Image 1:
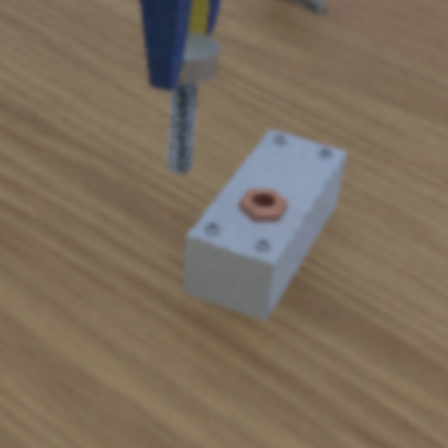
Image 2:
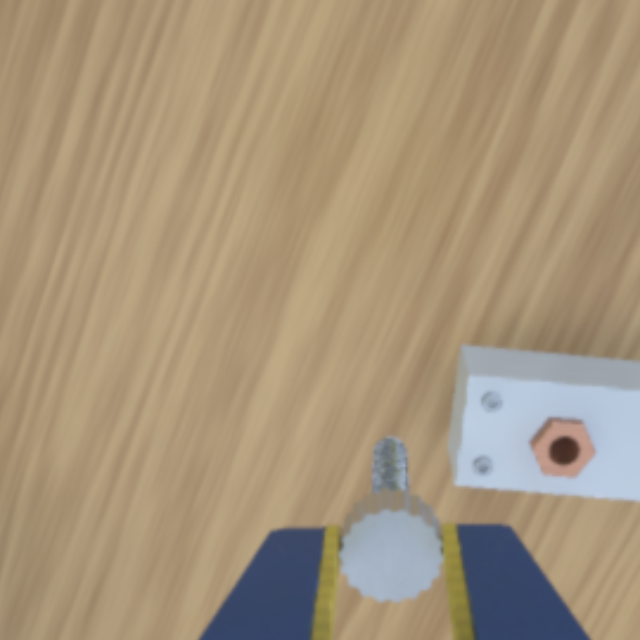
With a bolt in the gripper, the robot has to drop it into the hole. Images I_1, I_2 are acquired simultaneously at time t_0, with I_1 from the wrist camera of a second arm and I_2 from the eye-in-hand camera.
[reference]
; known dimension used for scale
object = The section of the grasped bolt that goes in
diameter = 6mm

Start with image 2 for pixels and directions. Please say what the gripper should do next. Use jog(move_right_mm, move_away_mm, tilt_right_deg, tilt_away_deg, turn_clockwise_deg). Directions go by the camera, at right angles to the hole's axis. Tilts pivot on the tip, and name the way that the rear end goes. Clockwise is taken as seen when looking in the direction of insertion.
jog(32.6, 24.0, 0, 0, 0)
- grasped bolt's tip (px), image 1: (179, 168)
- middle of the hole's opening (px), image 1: (264, 200)
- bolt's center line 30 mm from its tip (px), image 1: (187, 56)
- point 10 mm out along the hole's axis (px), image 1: (267, 171)
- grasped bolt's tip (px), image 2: (390, 451)
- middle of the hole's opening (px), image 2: (564, 450)
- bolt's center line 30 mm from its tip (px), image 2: (391, 545)
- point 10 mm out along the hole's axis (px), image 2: (574, 472)
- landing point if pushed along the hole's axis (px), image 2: (389, 389)
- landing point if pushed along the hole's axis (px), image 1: (172, 264)
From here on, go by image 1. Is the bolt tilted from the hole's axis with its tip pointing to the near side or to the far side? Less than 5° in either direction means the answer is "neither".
neither
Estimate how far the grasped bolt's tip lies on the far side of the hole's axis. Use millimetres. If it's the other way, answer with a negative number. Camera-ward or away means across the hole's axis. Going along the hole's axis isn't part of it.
-33
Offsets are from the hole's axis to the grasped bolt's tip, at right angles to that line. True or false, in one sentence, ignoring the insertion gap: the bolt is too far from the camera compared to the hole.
False, it is not too far from the camera.
